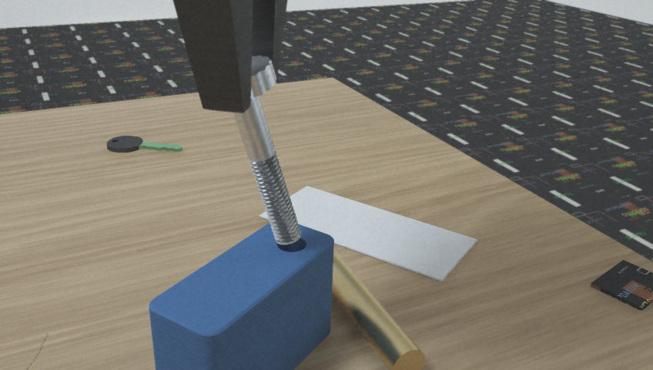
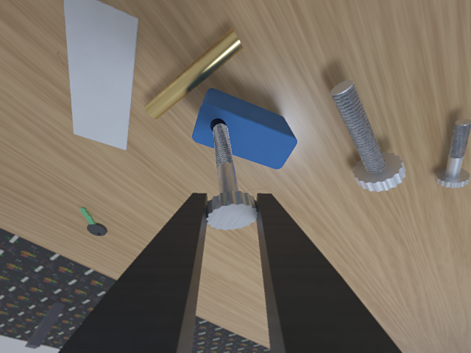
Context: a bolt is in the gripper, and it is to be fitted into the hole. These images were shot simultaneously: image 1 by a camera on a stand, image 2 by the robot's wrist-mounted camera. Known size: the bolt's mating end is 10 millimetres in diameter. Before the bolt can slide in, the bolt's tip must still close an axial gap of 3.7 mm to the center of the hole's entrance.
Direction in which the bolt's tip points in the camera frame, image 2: [-0.13, -0.77, 0.63]

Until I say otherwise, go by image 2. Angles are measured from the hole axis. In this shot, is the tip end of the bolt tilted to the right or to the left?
It's tilted to the left.

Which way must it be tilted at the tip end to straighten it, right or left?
right
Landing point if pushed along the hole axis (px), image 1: [288, 246]
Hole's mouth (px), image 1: [291, 244]
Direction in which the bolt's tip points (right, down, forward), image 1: [0.23, 0.84, 0.49]
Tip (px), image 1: [288, 237]
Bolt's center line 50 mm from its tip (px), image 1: [249, 115]
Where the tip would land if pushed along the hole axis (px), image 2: [220, 127]

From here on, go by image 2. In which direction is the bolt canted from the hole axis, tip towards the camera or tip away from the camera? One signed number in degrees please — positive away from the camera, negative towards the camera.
-13

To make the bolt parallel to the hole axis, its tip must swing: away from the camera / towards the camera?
Away
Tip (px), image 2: [220, 129]
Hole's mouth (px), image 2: [218, 126]
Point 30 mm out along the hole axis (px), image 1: [292, 170]
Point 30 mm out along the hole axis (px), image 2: [214, 147]
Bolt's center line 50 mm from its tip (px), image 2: [228, 190]

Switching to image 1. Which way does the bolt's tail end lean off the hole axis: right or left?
Left

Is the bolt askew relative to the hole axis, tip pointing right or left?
Right

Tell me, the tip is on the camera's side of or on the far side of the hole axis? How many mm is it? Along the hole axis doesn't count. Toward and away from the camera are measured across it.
Camera's side, 1.4 mm
